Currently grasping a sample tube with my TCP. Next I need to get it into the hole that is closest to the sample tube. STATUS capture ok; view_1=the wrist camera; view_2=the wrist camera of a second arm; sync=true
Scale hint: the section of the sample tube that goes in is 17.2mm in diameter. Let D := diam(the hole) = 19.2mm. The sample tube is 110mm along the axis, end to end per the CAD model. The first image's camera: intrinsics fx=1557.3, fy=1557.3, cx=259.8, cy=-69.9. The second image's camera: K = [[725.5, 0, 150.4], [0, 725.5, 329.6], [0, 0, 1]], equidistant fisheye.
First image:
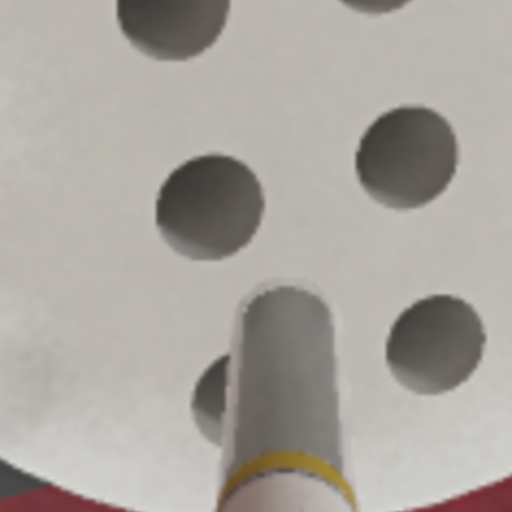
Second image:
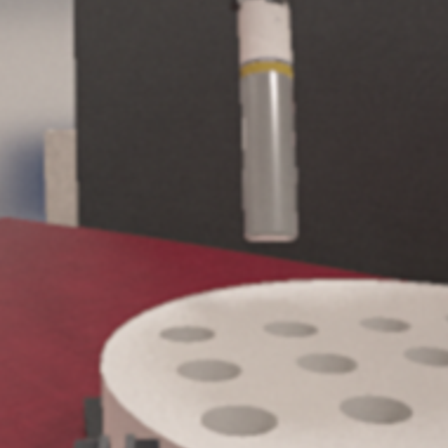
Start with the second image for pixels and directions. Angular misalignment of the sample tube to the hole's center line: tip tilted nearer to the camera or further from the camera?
nearer
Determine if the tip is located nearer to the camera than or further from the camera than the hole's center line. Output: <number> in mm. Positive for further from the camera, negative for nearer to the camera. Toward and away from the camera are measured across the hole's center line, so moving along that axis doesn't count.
-6
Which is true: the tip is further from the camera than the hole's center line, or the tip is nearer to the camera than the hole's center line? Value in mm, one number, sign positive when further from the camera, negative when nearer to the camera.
-6
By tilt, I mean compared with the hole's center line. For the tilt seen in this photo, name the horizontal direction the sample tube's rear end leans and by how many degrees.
Left, 3°
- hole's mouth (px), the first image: (210, 208)
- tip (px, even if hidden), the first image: (287, 327)
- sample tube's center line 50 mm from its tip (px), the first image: (287, 498)
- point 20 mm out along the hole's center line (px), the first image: (238, 249)
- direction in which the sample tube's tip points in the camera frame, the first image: [0.02, -0.17, 0.99]
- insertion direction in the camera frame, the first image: [-0.25, -0.16, 0.95]
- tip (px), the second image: (270, 238)
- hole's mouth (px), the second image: (290, 329)
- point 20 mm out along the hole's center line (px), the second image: (293, 272)
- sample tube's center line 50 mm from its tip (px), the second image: (267, 92)
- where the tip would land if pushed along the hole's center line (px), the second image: (267, 333)
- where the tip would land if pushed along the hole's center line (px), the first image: (237, 252)
